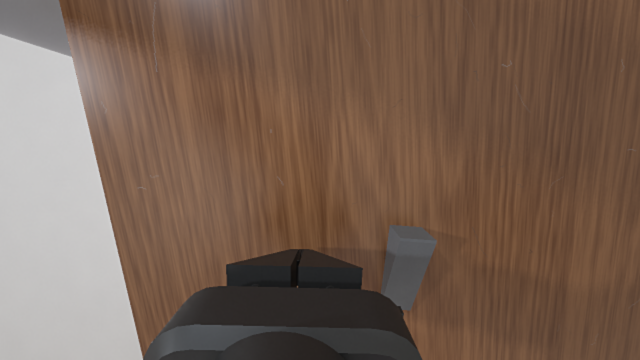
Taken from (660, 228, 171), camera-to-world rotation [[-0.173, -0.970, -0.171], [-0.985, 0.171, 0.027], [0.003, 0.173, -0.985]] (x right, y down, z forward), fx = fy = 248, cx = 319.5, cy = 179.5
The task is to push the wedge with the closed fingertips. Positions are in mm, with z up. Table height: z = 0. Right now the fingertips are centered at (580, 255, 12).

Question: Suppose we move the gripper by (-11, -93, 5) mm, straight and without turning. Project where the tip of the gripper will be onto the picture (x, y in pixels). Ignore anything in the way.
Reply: (441, 256)

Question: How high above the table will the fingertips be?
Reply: 18 mm

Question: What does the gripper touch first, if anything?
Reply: The wedge

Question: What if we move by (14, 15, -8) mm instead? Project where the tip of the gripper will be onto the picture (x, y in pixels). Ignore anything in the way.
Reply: (278, 240)

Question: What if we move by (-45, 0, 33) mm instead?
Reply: (311, 359)

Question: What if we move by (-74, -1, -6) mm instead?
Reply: (321, 345)

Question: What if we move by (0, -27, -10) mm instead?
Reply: (338, 248)
